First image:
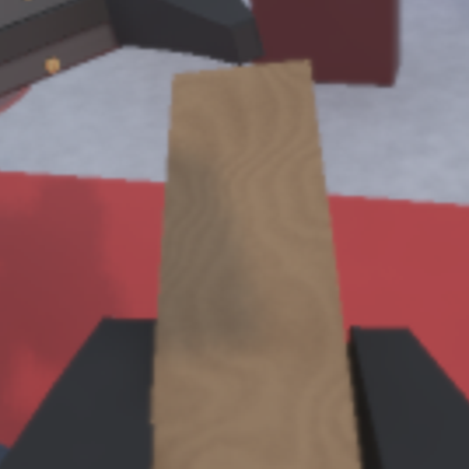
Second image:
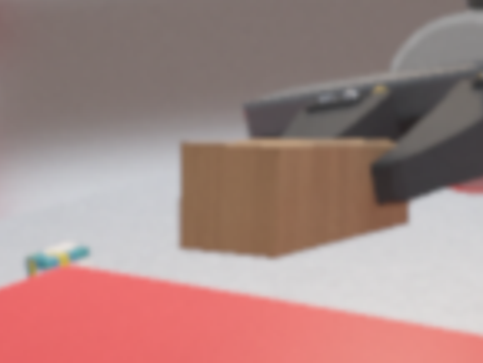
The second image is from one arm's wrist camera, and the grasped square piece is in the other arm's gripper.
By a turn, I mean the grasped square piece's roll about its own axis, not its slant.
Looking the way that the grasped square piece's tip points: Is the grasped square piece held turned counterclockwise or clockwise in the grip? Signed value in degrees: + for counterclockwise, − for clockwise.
+10
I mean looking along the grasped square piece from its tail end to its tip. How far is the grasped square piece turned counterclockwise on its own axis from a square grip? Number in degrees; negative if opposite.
+10
